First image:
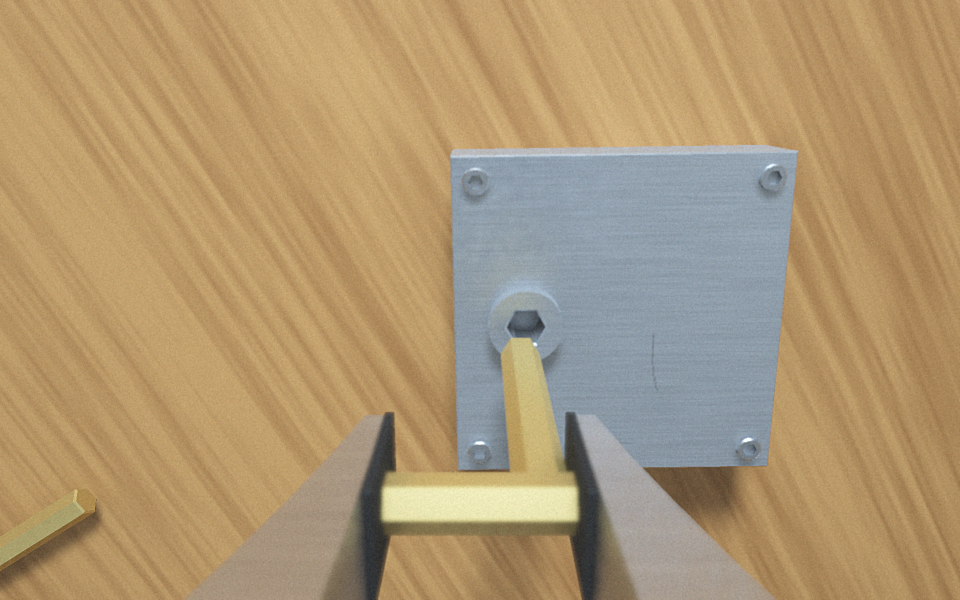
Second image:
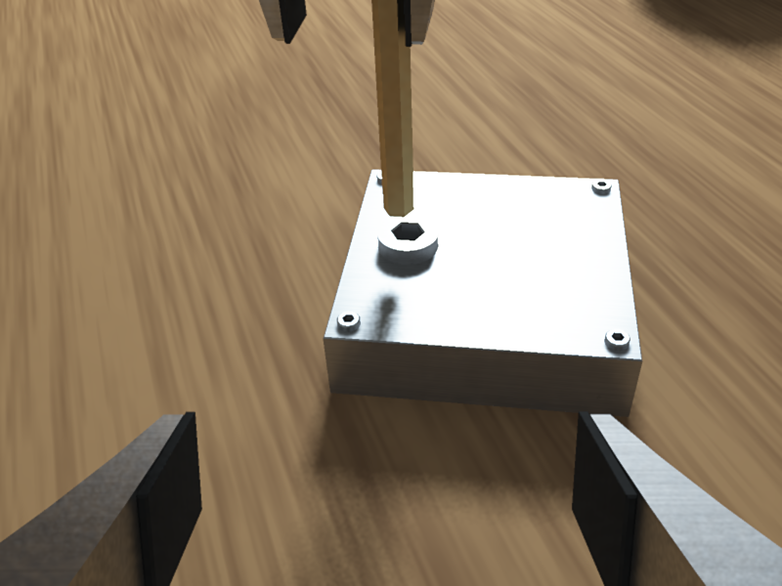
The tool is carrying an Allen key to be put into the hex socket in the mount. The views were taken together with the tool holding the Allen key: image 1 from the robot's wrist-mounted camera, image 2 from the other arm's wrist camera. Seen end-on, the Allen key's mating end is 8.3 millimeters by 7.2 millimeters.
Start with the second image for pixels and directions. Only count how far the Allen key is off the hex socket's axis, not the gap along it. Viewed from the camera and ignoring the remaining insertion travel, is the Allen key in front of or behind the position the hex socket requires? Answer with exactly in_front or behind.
in_front
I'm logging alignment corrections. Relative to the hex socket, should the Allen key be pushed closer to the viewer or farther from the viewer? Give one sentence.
It should be pushed farther from the viewer.
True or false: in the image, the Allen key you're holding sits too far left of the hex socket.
True
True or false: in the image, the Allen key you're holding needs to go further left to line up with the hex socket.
False
